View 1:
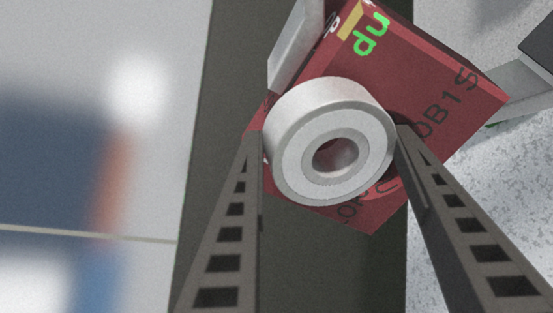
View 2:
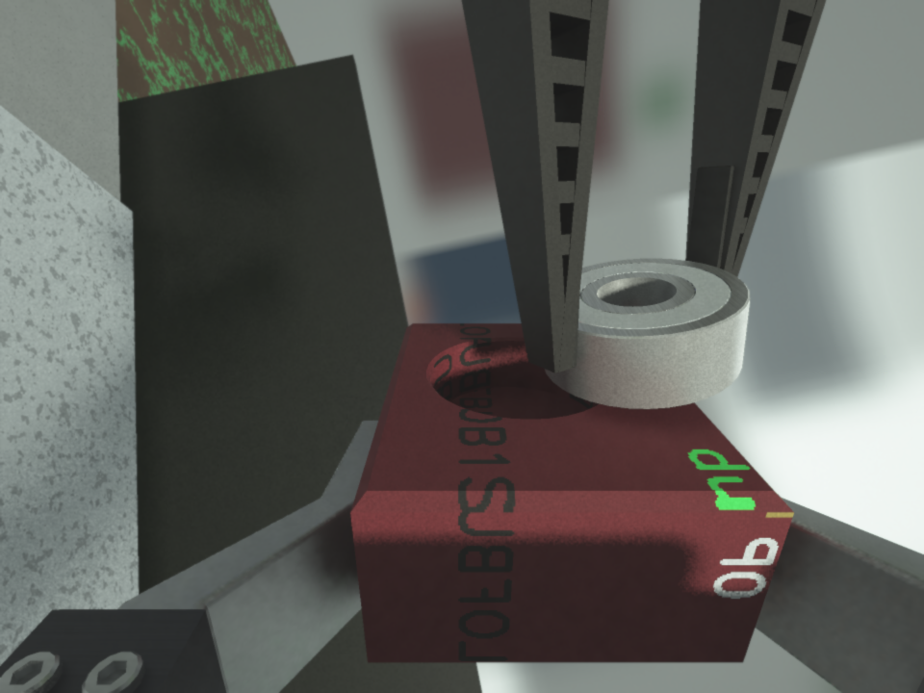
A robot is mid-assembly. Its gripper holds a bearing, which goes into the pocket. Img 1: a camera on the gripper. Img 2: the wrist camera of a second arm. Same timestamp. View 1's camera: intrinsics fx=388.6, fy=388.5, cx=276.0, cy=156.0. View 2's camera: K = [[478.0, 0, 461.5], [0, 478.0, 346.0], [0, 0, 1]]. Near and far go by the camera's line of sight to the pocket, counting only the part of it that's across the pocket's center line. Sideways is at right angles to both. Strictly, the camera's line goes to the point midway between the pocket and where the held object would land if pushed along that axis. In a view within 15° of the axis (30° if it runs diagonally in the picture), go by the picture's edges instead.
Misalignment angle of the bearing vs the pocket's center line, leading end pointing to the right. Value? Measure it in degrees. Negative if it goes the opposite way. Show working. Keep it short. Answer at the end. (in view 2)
Leading end at (635, 354)
10 mm back along its center line: (635, 306)
If it were straight, that would be at (643, 304)
The difference has a component of 8.0 px to the left
At about 5.77 px/mm, that's 8.0 / 5.77 = 1.4 mm
Its back end leans asin(1.4 / 10) = 8° that way, so its leading end points to the right
Answer: 8
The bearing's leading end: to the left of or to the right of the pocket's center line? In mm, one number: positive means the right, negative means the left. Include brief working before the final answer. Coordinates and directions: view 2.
Leading end at (635, 354), pocket at (518, 370)
Gap along the axis ≈ 5.3 mm
Pushed straight in, it lands at (631, 378)
Its miss has a component of 113.8 px to the right
Scale that way ≈ 5.15 px/mm
Offset = 113.8 / 5.15 = 22.1 mm
Answer: 22.1
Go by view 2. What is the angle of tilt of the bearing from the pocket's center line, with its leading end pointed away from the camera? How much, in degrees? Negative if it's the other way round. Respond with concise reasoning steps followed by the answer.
If it were straight, the bearing would be seen about 68° from end-on
It's seen about 60° from end-on
Its back end leans 68 - 60 = 8° nearer to the camera, so its leading end points further from the camera
Answer: 8
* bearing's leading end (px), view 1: (320, 132)
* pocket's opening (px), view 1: (367, 158)
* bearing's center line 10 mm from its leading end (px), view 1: (331, 151)
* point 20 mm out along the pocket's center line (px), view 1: (383, 199)
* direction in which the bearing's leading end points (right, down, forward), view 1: [-0.22, -0.59, 0.78]
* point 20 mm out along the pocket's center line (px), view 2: (523, 274)
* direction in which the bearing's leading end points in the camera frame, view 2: [0.16, 0.88, 0.45]
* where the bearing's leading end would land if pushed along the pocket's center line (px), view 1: (318, 122)
